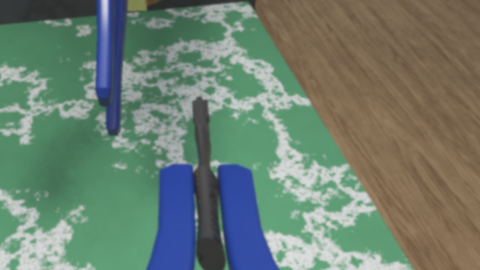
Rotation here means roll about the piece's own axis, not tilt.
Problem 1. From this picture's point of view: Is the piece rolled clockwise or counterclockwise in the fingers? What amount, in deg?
14 degrees counterclockwise
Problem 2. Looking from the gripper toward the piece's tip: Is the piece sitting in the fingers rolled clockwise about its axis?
No
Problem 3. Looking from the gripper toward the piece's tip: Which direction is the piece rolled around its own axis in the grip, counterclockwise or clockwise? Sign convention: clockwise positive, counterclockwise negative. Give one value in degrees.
-14
